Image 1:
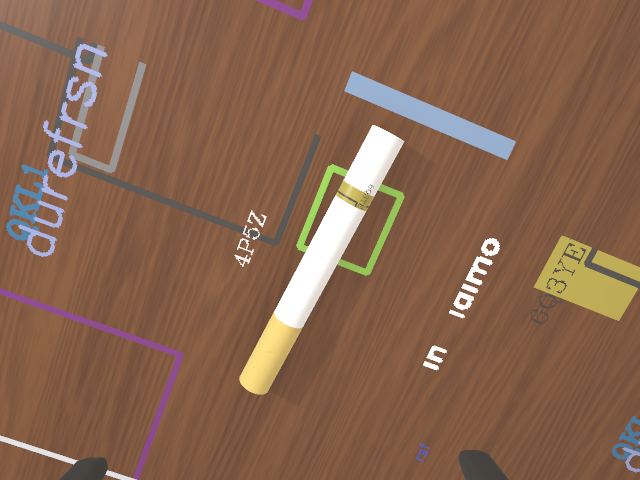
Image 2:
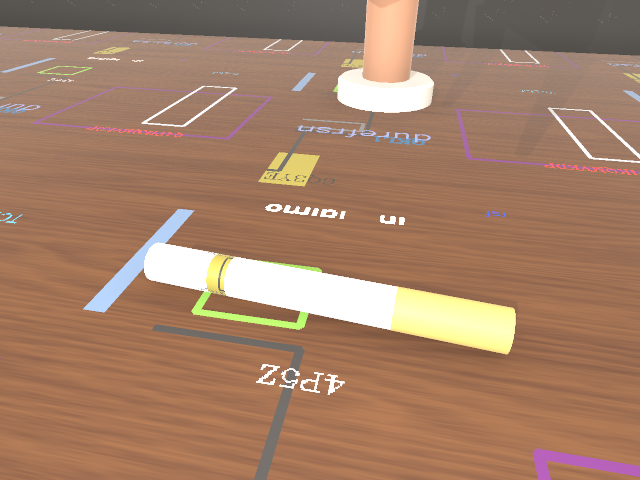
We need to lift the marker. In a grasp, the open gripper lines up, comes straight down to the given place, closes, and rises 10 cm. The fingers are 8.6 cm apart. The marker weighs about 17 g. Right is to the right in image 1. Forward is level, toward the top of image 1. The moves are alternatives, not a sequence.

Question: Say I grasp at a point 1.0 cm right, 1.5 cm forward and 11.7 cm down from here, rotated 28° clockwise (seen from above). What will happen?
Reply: It's held firmly, and lifts cleanly.

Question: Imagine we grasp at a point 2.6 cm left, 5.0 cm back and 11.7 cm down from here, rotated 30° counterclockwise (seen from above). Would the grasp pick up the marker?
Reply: No.

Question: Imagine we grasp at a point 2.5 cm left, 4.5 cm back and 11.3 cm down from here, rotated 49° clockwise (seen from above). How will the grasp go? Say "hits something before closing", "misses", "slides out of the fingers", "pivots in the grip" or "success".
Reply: slides out of the fingers

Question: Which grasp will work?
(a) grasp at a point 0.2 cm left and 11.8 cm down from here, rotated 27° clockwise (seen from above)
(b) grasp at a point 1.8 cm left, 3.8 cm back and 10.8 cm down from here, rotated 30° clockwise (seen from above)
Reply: (a)

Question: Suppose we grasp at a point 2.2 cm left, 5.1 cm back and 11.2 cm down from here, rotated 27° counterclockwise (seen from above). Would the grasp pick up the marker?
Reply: No.

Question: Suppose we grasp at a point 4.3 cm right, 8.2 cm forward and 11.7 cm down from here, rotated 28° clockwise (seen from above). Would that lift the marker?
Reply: No
